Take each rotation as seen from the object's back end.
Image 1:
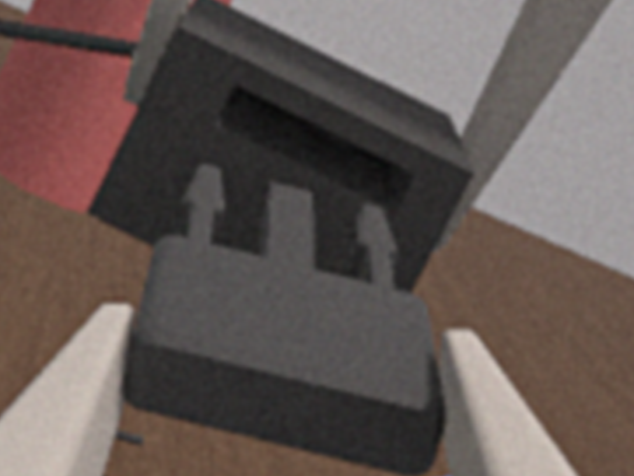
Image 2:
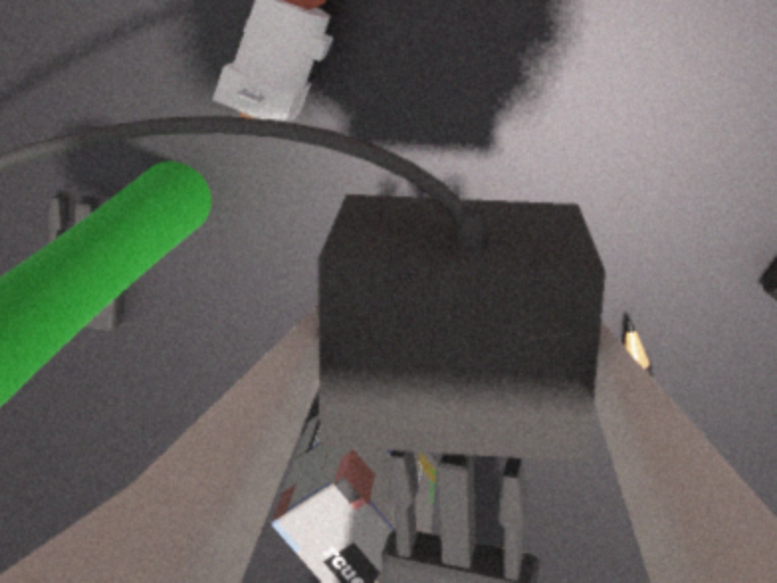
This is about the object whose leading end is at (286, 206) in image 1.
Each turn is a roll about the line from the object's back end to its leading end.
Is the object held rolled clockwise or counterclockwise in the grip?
clockwise
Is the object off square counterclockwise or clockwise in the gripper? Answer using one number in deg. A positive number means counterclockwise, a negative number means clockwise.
-11
